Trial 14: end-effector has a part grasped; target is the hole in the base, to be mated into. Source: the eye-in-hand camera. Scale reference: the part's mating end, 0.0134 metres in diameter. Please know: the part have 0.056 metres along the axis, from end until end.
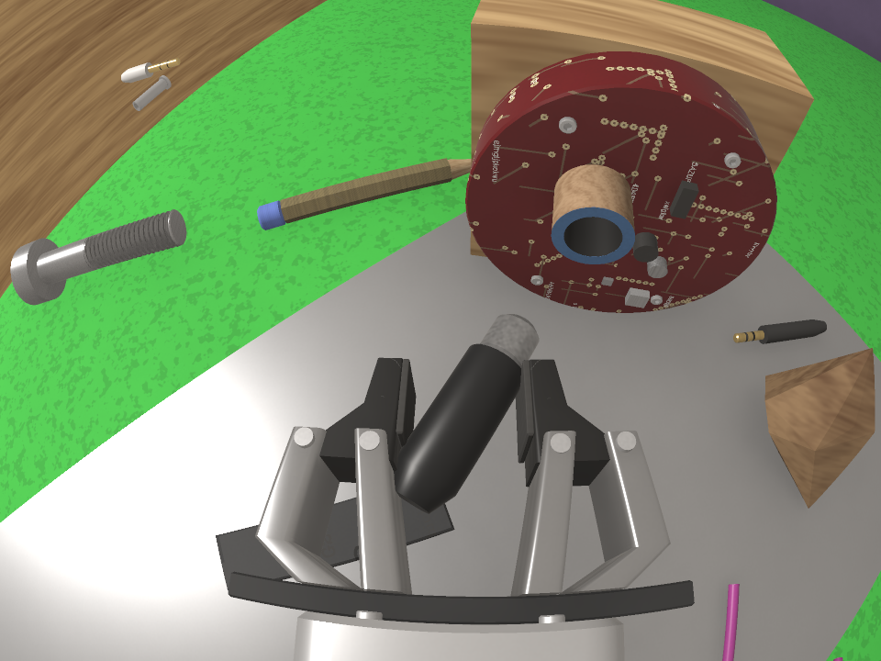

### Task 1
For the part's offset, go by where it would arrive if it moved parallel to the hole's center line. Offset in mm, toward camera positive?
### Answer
-27.4 mm
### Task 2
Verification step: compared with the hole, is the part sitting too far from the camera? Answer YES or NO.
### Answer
YES
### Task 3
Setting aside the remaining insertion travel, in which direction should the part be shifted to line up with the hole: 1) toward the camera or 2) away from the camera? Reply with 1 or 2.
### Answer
1
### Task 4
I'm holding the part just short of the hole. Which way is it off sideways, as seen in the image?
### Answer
Left.
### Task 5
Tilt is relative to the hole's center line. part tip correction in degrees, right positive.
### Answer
-20.2
